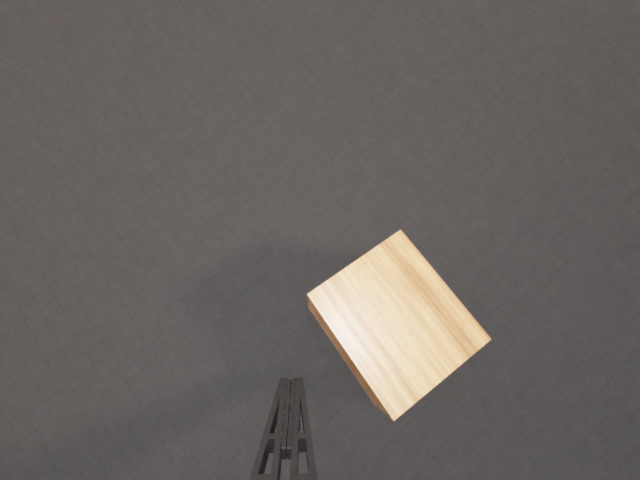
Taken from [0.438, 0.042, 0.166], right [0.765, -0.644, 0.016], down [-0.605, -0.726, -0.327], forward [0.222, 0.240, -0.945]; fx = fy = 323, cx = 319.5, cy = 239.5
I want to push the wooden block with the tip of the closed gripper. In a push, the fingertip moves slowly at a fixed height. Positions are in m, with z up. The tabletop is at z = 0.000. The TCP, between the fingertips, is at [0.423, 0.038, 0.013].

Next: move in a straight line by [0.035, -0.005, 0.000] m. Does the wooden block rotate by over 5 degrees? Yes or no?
No

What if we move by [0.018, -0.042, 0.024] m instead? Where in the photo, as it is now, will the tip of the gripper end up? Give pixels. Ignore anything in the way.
[403, 452]

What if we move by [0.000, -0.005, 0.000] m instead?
[299, 392]
